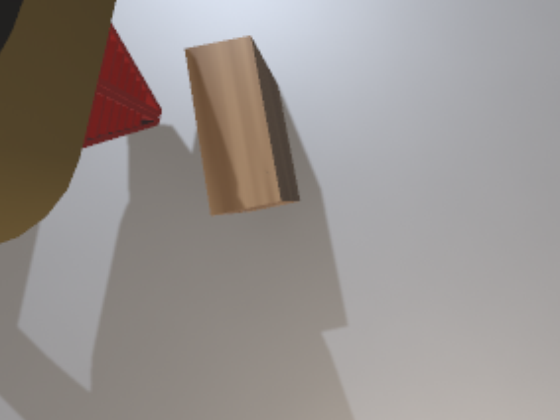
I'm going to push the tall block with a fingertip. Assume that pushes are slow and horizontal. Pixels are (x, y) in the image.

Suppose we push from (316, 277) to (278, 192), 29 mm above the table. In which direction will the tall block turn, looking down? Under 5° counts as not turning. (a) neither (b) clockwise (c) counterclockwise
a

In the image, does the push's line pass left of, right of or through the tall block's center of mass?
Through it

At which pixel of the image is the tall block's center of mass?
(251, 136)

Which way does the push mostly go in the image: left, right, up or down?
up
